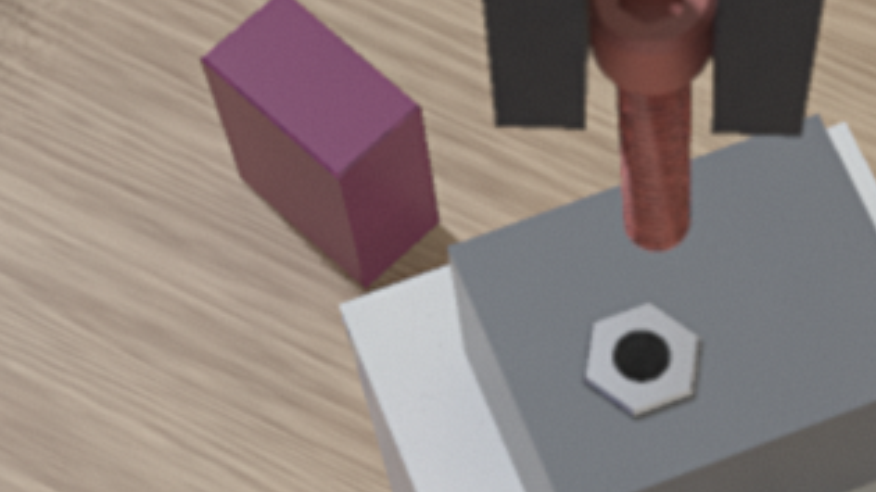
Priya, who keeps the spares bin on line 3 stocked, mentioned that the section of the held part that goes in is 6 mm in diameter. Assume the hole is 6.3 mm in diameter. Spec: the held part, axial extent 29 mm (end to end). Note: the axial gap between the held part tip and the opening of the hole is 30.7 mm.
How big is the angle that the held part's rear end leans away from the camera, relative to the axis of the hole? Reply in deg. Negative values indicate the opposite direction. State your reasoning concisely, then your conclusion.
Bottom at (657, 223)
20 mm back along its center line: (653, 76)
If it were straight, that would be at (663, 75)
The difference has a component of 1.2 px nearer to the camera
At about 11.34 px/mm, that's 1.2 / 11.34 = 0.1 mm
Its rear end leans asin(0.1 / 20) = 0° that way
Final answer: 0
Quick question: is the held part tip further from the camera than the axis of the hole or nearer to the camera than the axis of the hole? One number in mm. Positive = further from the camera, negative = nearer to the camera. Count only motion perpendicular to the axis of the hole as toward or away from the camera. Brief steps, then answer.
Bottom at (657, 223), hole at (641, 356)
Gap along the axis ≈ 30.7 mm
Pushed straight in, it lands at (650, 390)
Its miss has a component of 33.9 px nearer to the camera
Scale that way ≈ 8.73 px/mm
Offset = 33.9 / 8.73 = 3.9 mm
Final answer: -3.9
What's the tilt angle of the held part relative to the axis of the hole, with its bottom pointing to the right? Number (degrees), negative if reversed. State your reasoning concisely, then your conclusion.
Bottom at (657, 223)
20 mm back along its center line: (653, 76)
If it were straight, that would be at (663, 75)
The difference has a component of 10.4 px to the left
At about 13.13 px/mm, that's 10.4 / 13.13 = 0.8 mm
Its rear end leans asin(0.8 / 20) = 2° that way, so its bottom points to the right
Final answer: +2
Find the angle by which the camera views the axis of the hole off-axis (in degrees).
29 degrees
